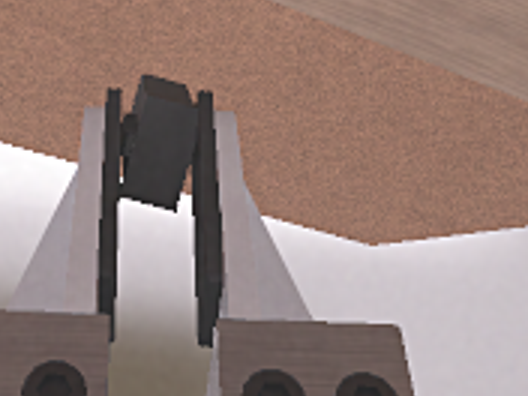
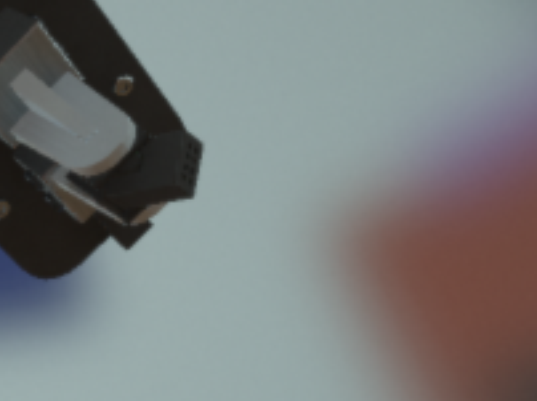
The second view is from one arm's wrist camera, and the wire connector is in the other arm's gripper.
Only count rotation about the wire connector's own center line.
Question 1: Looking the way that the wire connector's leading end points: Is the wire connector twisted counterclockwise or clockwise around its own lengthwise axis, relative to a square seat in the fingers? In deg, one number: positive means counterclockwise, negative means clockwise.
-14
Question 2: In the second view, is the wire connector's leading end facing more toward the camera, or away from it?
Toward
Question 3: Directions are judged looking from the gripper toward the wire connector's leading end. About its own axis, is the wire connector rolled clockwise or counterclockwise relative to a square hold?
Clockwise
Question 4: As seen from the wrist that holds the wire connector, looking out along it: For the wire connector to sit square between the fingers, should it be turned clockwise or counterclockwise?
Counterclockwise
